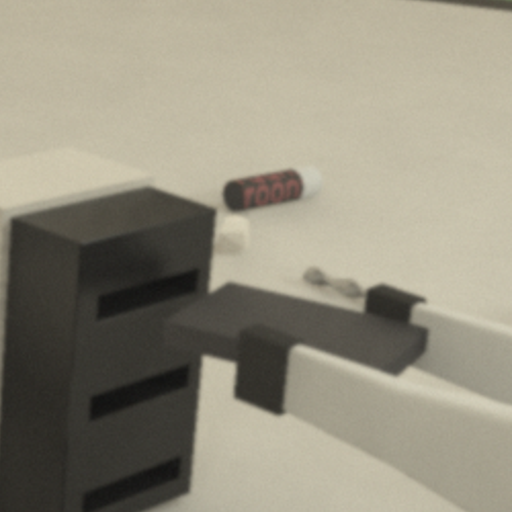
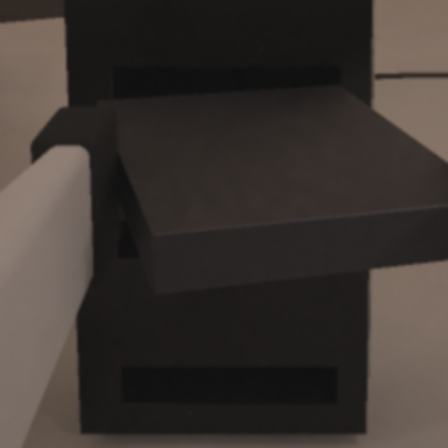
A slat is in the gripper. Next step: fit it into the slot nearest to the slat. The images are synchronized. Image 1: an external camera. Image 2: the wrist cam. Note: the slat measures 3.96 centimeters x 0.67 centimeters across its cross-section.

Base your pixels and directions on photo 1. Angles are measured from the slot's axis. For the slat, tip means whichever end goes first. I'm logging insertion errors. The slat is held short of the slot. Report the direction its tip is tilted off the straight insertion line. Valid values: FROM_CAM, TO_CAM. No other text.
TO_CAM
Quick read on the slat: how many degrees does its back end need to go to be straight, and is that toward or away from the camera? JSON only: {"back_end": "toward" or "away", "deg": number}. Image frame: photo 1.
{"back_end": "toward", "deg": 14}
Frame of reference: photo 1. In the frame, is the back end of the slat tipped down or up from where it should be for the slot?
up
